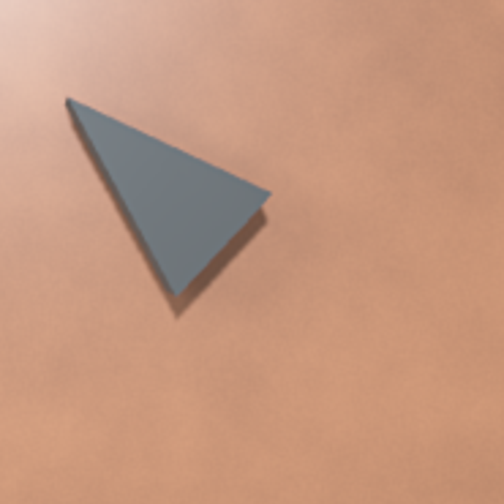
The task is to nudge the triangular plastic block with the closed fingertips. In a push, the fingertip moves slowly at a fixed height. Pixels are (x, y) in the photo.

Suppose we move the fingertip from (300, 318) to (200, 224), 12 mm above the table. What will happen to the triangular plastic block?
It slides along with almost no turn.
